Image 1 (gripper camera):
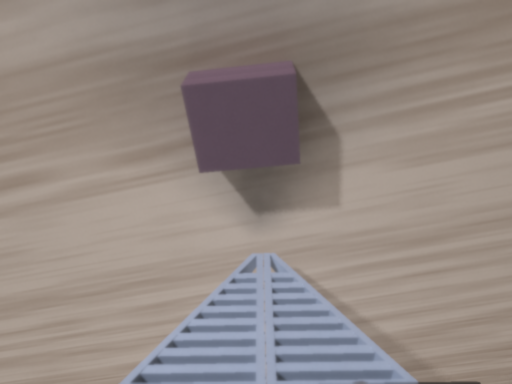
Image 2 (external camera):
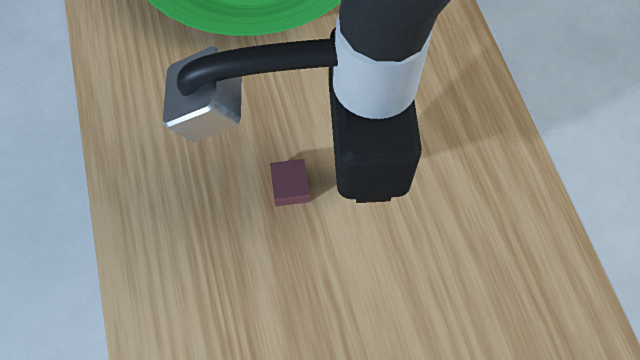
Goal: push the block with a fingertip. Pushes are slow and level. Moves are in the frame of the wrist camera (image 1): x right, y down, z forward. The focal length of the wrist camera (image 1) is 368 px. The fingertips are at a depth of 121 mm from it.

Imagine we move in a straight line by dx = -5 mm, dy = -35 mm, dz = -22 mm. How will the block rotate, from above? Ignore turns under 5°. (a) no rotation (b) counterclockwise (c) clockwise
a
